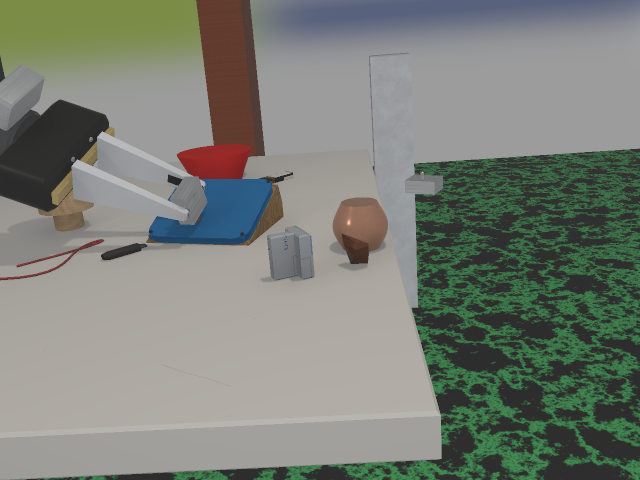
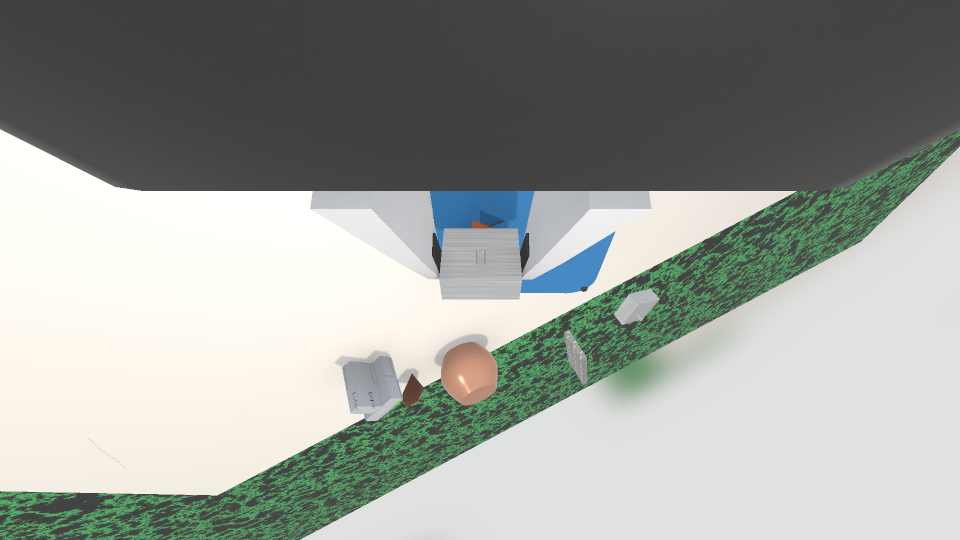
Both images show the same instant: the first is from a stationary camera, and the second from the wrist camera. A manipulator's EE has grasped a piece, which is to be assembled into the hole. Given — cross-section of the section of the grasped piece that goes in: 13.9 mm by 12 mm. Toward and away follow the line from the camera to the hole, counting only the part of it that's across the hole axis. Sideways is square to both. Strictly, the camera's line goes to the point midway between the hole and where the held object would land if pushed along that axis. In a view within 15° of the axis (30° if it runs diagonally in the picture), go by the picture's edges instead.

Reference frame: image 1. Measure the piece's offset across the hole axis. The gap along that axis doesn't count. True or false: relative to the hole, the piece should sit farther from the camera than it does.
True
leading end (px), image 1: [196, 218]
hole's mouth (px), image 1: [196, 218]
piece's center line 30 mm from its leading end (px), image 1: [186, 194]
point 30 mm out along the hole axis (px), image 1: [187, 194]
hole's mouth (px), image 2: [488, 221]
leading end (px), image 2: [480, 229]
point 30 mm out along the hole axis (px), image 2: [489, 266]
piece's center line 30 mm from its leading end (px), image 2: [480, 275]
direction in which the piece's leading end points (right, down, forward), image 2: [0.00, -0.78, 0.63]
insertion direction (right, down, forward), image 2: [0.00, -0.78, 0.63]
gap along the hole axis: 3.5 mm
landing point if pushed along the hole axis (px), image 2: [480, 225]
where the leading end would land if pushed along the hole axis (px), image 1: [197, 221]
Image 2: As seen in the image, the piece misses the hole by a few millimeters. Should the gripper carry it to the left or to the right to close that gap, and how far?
To the right, 4.0 mm
